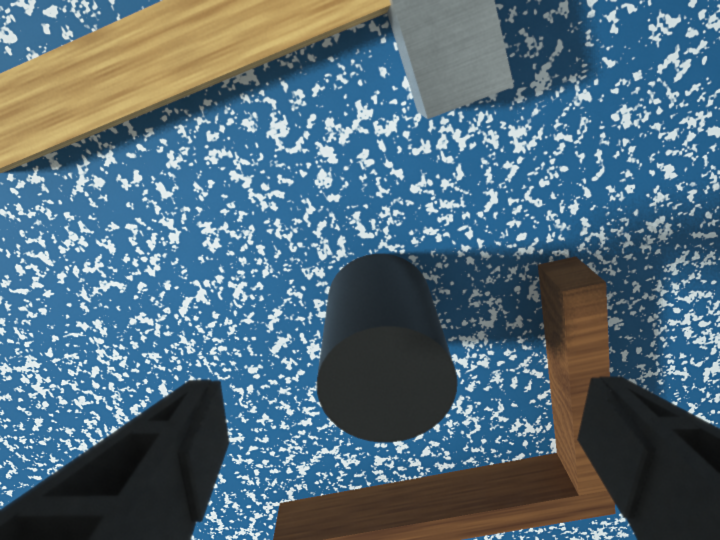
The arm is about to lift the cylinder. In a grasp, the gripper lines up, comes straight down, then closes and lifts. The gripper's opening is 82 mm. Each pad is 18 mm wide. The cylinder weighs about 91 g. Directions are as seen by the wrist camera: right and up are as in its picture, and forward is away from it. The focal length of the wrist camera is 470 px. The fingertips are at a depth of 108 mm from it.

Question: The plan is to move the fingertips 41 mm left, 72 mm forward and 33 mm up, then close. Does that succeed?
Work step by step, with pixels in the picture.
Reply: Open fingertips: (172, 269) and (386, 268)
Their height above the table: 22 mm
Way in: a finger hits the cylinder at (395, 343).
Answer: No.

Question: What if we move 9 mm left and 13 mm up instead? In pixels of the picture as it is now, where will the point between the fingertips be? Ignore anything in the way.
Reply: (366, 355)

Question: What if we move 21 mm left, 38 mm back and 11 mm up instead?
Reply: (286, 413)
